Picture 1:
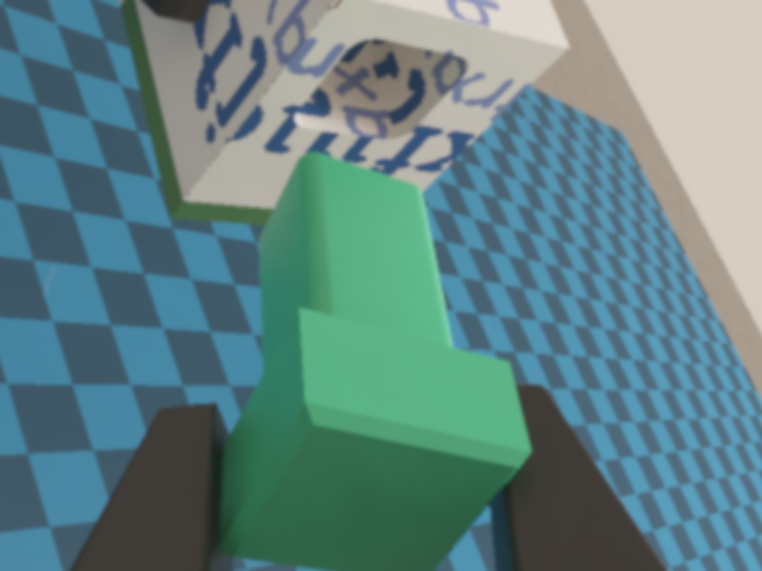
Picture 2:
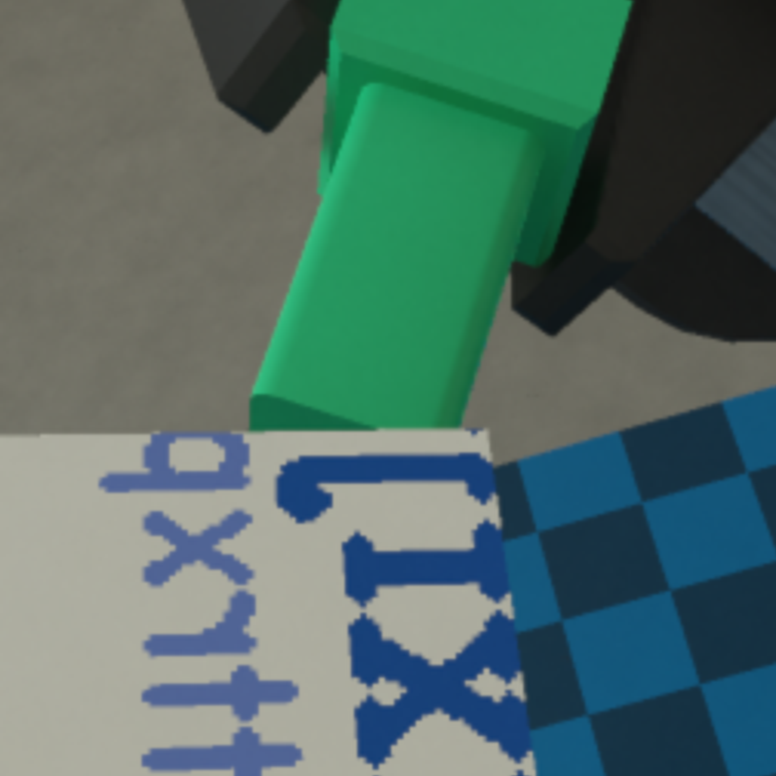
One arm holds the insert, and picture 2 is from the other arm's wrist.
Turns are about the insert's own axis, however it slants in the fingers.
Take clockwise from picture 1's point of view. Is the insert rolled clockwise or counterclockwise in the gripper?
clockwise
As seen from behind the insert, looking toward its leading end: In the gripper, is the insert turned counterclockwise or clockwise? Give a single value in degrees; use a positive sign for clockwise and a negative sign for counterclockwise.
26
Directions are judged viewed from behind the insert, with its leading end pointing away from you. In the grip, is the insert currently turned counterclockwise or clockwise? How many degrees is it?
26° clockwise
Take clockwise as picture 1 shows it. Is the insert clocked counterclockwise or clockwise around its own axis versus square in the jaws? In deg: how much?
26° clockwise
